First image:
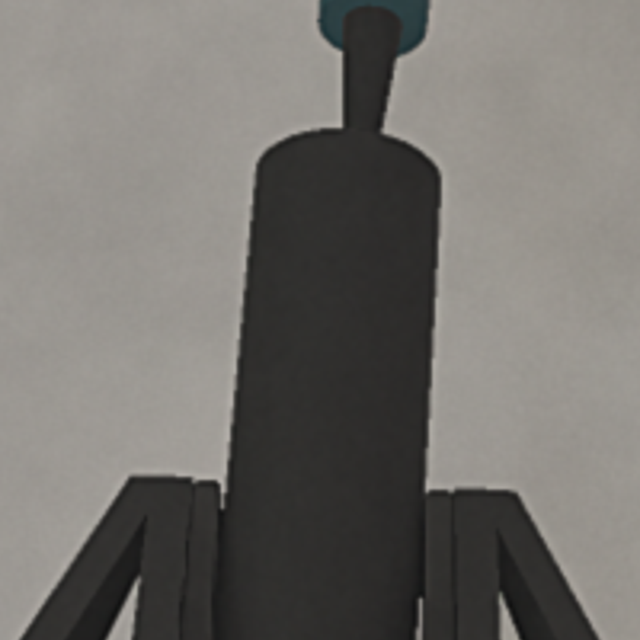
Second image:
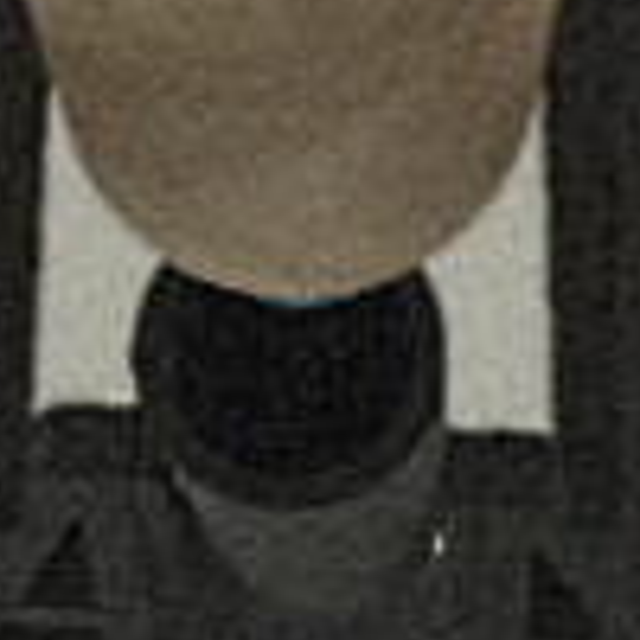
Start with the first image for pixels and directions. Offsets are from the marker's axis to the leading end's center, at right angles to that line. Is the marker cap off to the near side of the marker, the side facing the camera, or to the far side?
near
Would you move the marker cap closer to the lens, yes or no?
No
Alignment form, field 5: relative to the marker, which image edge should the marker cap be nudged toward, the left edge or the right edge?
Right edge
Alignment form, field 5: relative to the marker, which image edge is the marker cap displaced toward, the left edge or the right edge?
Left edge
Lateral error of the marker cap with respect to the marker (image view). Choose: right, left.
Left
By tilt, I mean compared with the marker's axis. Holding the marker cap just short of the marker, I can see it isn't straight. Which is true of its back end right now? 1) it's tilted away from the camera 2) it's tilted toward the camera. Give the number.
1
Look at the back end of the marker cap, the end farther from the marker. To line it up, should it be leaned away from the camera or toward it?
Toward it
